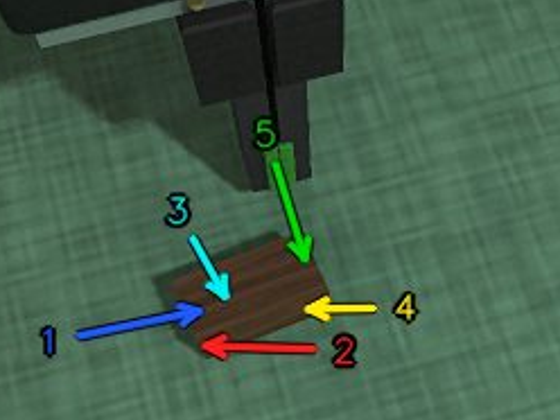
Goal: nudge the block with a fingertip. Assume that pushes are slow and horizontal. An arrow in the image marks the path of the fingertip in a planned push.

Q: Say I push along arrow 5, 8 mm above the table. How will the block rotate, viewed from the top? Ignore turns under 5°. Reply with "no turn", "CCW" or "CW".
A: CW

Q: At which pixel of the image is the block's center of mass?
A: (253, 295)

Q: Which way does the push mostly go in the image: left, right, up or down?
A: down

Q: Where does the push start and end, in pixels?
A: From (275, 164) to (304, 258)
